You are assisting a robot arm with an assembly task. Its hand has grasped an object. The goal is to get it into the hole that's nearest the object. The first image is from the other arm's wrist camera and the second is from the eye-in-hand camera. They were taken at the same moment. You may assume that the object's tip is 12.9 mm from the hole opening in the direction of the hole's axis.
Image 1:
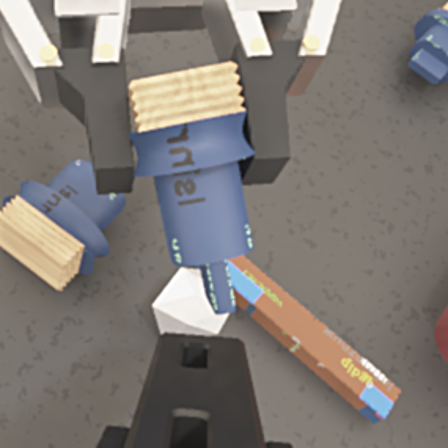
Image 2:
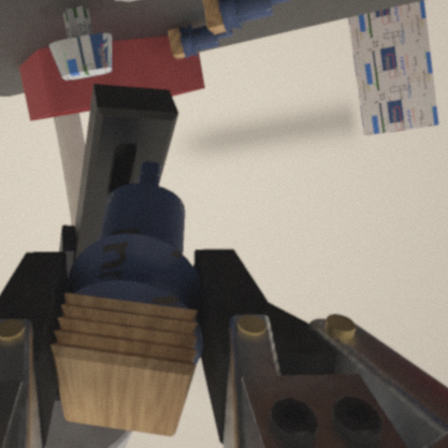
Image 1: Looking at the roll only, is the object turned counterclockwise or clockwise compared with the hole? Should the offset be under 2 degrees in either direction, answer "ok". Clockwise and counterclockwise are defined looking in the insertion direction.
Counterclockwise
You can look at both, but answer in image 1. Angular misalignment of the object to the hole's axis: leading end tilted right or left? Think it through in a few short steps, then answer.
Leading end at [220, 303]
50 mm back along its center line: [184, 122]
If it were straight, that would be at [233, 119]
The difference has a component of 48.1 px left
At about 3.75 px/mm, that's 48.1 / 3.75 = 12.8 mm
Its back end leans asin(12.8 / 50) = 15° that way, so its leading end points right
So: Right
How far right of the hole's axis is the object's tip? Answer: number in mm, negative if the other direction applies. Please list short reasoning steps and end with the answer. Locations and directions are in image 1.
Leading end at [220, 303], hole at [195, 354]
Gap along the axis ≈ 12.9 mm
Pushed straight in, it lands at [216, 350]
Its miss has a component of 21.1 px right
Scale that way ≈ 3.74 px/mm
Offset = 21.1 / 3.74 = 5.6 mm
So: 5.6
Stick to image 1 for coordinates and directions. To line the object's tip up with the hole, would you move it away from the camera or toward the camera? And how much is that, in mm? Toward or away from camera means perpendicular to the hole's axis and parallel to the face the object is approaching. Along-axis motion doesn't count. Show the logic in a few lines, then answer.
Image 1: leading end at [220, 303], hole at [195, 354]
Image 2: leading end at [149, 186], hole at [123, 172]
Let g be the gap along the axis, d the offset away from image 1's camera, and s the offset to the right in image 1
s ≈ 5.6 mm
In image 1 it looks 13.9 mm out along the axis: 0.96 g + 0.27 d = 13.9
In image 2 it looks 5.9 mm out along the axis: 0.66 g - 0.71 d + 0.24 s = 5.9
Solving: g = 12.9 mm, d = 5.6 mm
So: Toward, 5.6 mm
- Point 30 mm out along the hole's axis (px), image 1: [203, 241]
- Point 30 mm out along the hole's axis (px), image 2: [136, 241]
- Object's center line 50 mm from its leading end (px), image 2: [127, 345]
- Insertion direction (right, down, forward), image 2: [-0.15, -0.63, 0.76]
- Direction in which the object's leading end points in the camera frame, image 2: [0.12, -0.66, 0.74]
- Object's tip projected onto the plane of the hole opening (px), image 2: [142, 160]
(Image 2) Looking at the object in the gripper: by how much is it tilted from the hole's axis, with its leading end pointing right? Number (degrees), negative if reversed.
16
